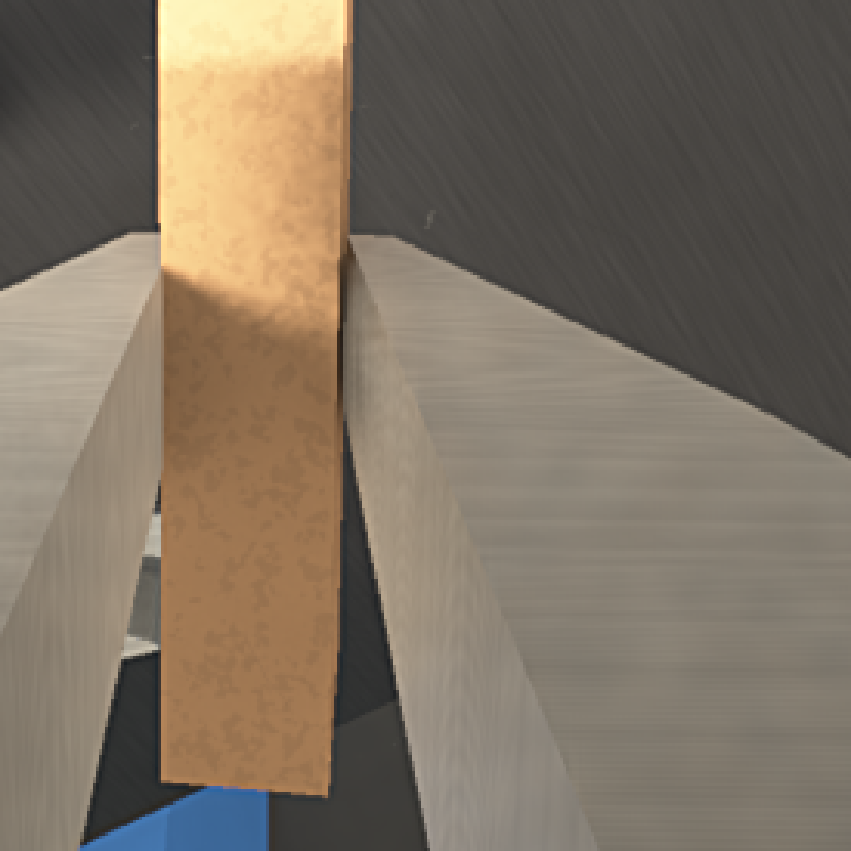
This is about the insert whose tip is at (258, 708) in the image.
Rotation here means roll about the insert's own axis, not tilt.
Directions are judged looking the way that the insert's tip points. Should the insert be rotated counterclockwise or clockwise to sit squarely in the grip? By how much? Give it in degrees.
Counterclockwise, 6 degrees
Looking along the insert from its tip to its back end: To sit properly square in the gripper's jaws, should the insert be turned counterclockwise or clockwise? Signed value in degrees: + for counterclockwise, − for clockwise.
-6
